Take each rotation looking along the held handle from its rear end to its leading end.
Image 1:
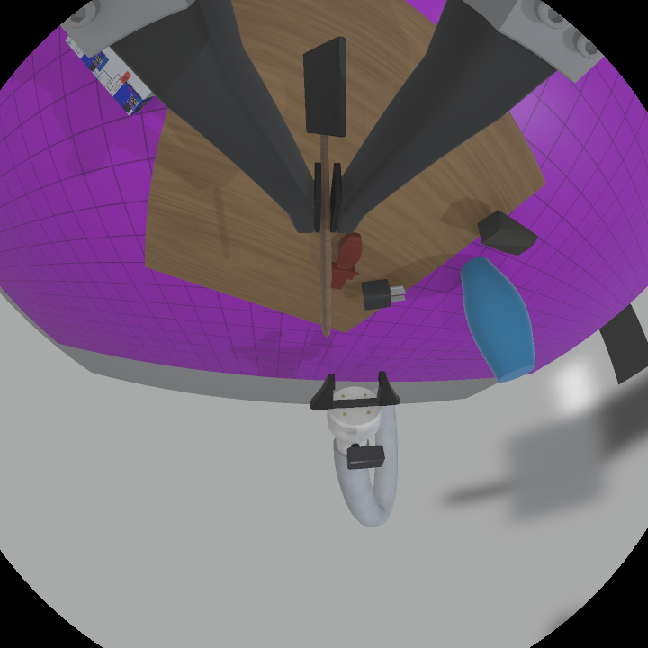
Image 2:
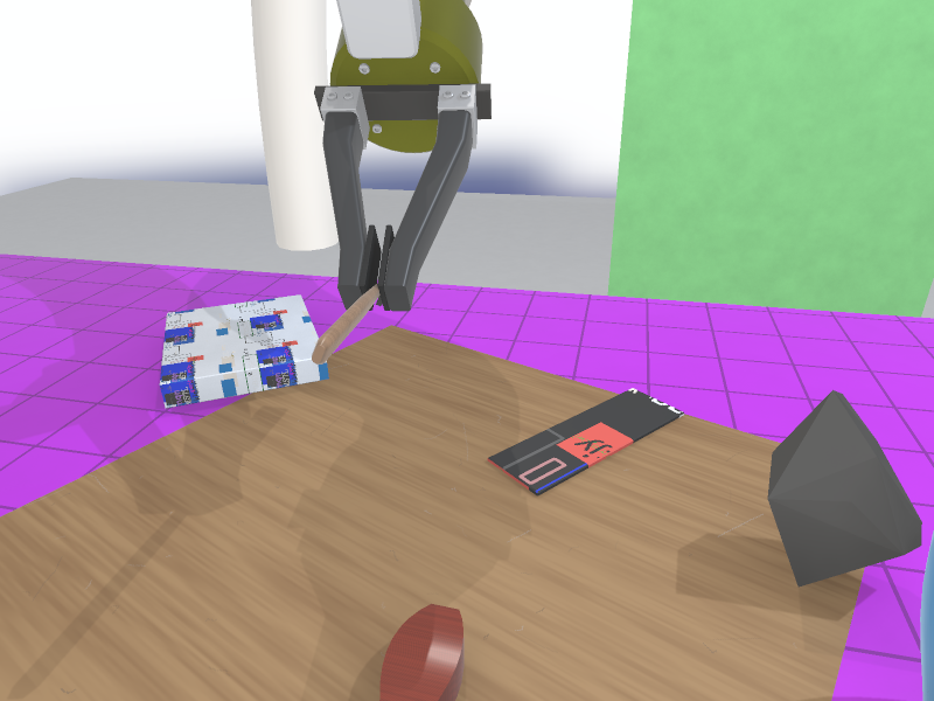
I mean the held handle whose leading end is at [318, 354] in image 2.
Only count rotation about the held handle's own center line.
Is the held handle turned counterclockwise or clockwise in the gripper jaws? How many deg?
Counterclockwise, 25°
